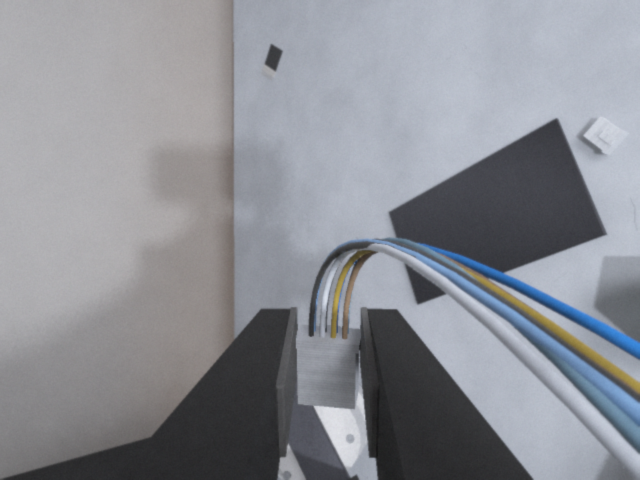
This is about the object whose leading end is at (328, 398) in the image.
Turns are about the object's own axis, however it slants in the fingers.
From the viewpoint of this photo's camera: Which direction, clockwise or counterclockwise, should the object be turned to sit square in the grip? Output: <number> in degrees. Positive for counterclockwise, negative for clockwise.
9
